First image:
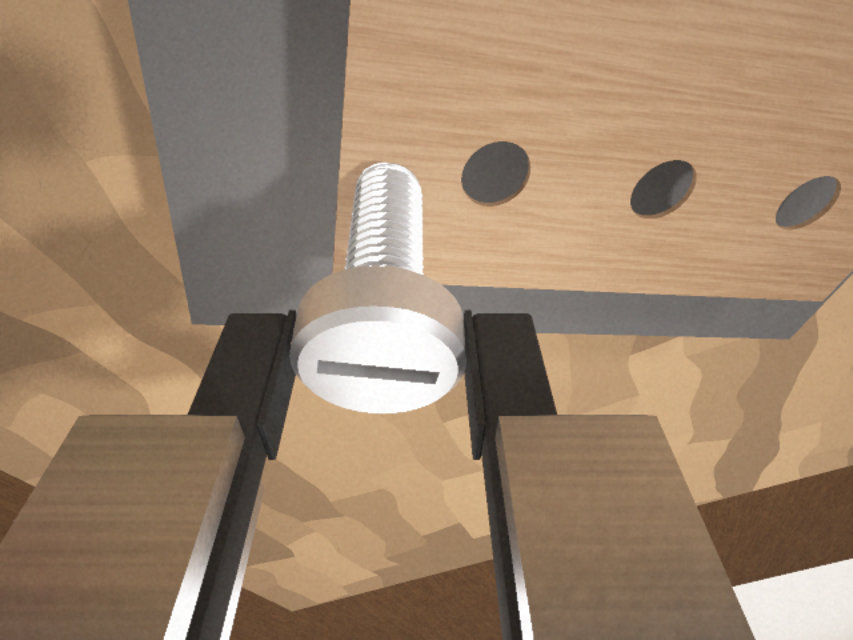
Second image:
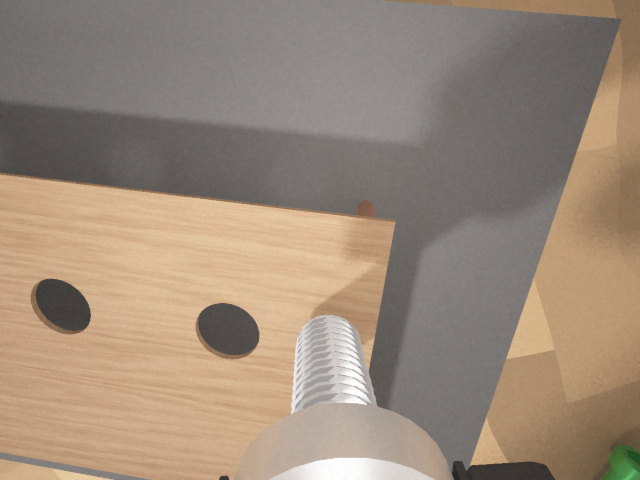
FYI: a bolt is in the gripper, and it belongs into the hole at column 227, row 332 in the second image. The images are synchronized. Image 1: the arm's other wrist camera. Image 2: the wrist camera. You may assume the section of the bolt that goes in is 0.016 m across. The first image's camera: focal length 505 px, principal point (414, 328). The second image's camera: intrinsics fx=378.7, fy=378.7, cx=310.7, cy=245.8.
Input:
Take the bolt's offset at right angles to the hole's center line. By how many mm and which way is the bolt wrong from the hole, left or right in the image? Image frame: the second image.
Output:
25.1 mm right

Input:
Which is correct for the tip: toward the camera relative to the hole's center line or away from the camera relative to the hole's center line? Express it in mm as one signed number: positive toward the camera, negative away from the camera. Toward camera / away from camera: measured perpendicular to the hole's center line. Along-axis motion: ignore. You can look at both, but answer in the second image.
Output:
10.2

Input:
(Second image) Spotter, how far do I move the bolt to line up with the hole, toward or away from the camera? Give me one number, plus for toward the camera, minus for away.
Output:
-10.2 mm

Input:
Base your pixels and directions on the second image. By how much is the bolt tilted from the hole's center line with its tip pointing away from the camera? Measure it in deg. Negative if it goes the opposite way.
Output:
8

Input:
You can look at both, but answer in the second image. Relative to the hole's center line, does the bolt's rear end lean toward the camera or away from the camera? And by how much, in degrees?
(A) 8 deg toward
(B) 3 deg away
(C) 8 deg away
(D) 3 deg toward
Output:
A

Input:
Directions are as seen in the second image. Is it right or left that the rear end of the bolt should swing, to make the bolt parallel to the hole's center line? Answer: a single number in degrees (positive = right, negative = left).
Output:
-5

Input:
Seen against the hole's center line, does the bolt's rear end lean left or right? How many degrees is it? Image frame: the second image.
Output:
Right, 5 deg
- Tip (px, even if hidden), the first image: (388, 190)
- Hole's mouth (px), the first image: (496, 175)
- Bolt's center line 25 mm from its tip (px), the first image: (384, 262)
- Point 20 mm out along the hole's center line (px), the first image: (517, 220)
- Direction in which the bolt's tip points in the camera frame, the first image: [0.00, -0.77, 0.64]
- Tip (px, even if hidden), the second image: (327, 342)
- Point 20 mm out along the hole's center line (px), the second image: (197, 384)
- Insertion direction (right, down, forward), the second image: [0.12, -0.36, 0.93]
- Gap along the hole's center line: 4.0 mm
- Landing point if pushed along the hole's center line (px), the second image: (329, 333)
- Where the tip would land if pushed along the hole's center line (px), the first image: (386, 181)

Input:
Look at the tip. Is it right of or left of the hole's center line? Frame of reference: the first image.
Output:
Left

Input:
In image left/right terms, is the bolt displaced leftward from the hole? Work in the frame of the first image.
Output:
Yes
